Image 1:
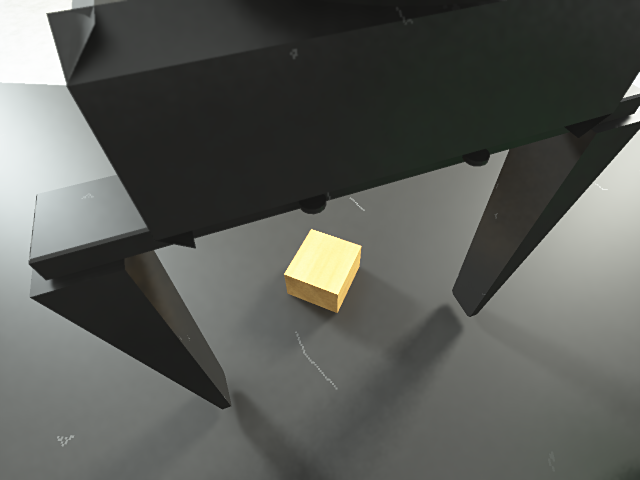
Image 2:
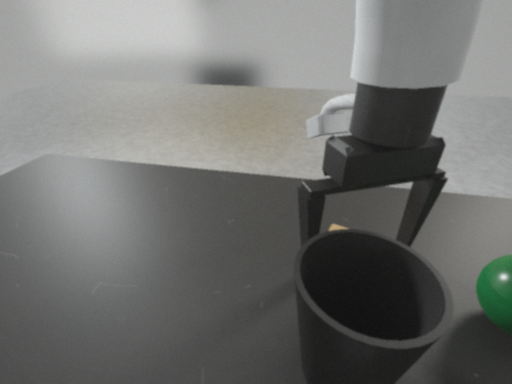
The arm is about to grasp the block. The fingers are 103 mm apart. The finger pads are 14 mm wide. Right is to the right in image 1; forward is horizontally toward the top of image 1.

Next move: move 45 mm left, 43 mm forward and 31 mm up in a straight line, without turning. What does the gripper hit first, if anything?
Nothing
